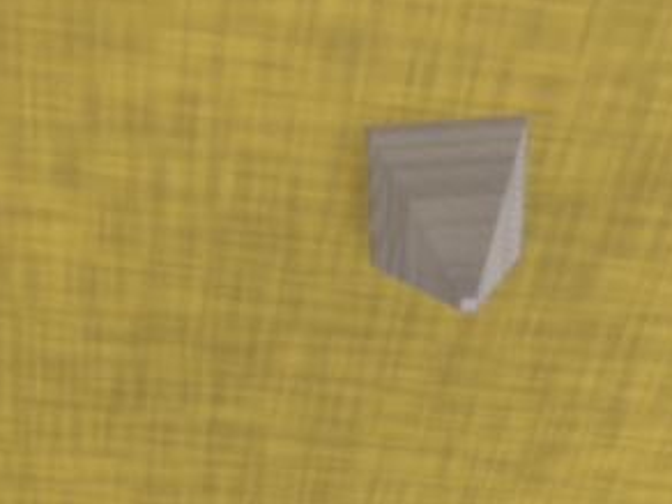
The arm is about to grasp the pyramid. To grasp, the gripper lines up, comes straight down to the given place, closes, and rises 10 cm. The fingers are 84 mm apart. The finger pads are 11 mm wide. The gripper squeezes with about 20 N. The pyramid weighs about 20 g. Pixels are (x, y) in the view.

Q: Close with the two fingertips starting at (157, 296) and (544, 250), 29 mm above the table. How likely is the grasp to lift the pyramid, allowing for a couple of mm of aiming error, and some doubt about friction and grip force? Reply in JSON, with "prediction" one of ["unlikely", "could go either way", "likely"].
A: {"prediction": "likely"}
